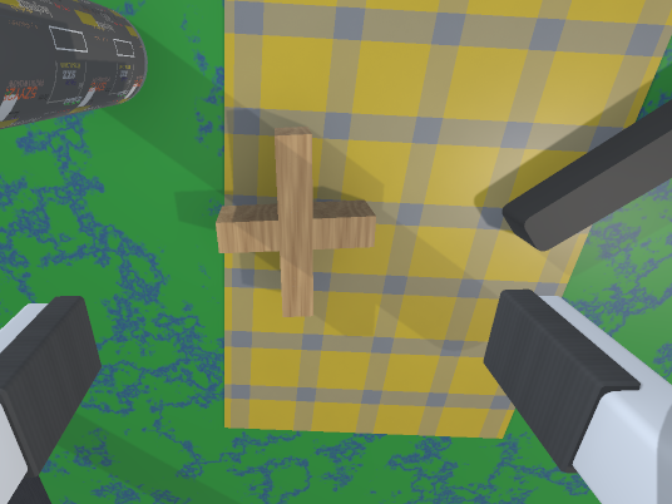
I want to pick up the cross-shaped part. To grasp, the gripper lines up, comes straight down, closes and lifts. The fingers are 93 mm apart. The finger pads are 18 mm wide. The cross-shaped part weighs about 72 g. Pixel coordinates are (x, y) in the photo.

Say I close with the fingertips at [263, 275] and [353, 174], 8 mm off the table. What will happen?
It's held firmly, and lifts cleanly.
